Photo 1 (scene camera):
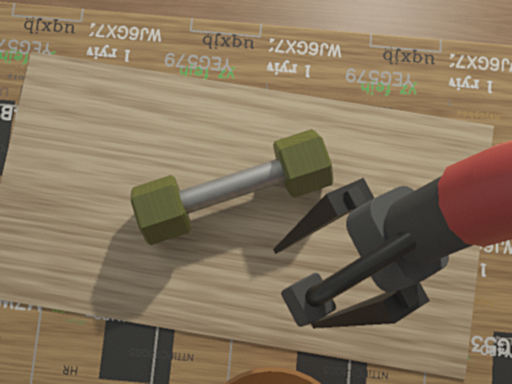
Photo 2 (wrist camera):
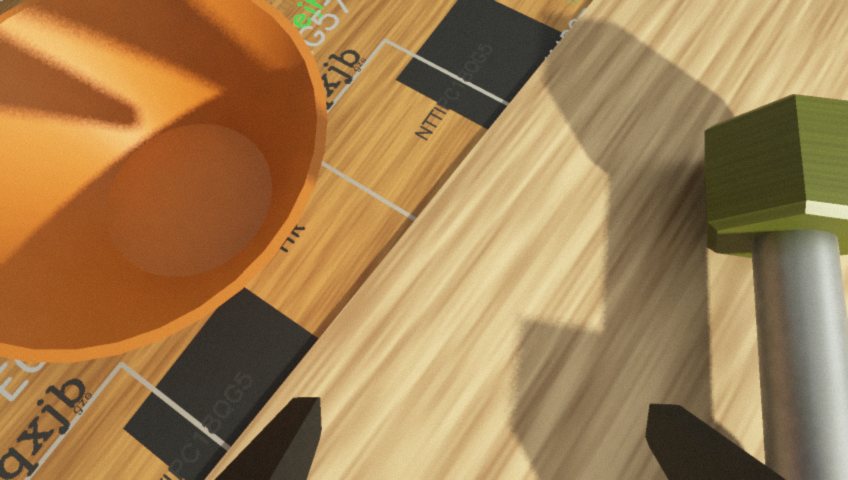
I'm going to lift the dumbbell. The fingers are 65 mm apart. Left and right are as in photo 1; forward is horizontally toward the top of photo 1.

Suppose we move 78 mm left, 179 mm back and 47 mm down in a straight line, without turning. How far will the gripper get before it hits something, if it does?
About 129 mm
